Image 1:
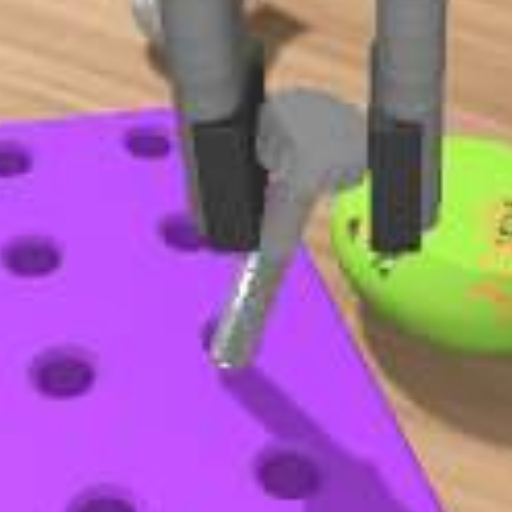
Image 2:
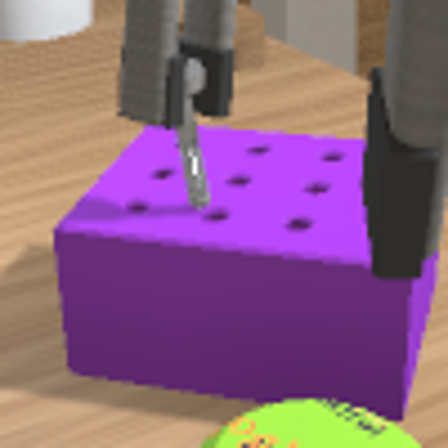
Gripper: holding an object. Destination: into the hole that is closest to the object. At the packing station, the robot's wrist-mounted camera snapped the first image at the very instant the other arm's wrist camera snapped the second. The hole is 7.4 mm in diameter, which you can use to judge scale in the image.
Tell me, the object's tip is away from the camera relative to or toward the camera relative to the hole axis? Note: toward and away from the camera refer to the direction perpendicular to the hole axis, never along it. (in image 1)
toward
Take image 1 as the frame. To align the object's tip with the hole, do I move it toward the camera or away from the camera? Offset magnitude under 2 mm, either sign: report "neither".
away
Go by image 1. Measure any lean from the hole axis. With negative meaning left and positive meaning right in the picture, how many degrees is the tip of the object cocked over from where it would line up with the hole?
-10°
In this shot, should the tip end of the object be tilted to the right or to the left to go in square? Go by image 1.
It should be tilted to the right.
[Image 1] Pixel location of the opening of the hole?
(234, 338)
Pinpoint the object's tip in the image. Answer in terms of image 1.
(230, 353)
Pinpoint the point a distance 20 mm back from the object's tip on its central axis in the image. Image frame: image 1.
(270, 252)
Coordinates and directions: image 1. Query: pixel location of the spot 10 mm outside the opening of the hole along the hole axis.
(240, 287)
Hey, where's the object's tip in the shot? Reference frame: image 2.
(200, 202)
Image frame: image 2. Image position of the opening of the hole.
(213, 214)
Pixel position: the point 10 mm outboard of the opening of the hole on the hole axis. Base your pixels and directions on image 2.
(212, 181)
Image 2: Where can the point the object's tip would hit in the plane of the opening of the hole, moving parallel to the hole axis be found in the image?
(200, 209)
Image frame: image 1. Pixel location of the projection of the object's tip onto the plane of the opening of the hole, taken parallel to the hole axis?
(228, 363)
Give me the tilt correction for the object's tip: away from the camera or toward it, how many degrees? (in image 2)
Toward the camera, 7°
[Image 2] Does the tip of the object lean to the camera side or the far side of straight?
It leans to the far side, by 7°.
